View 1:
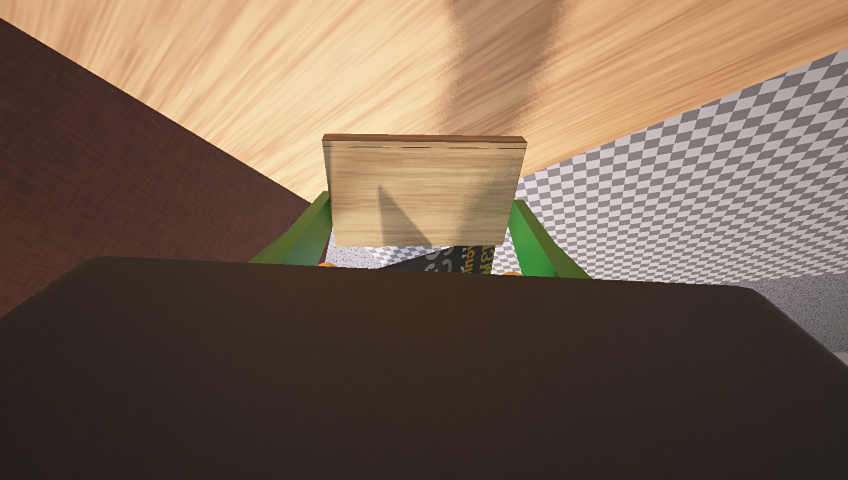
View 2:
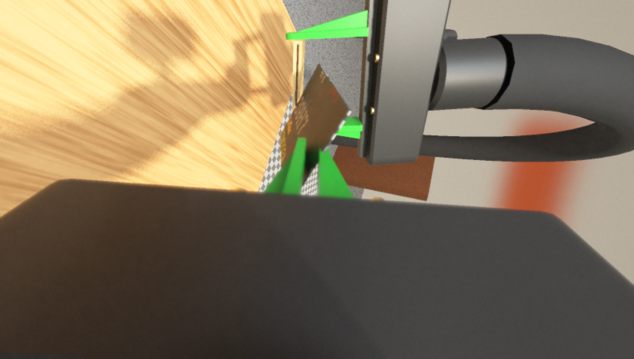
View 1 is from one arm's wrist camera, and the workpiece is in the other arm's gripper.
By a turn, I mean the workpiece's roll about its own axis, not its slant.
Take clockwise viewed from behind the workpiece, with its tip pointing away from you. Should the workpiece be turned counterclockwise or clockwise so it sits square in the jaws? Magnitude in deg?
Counterclockwise, 26°
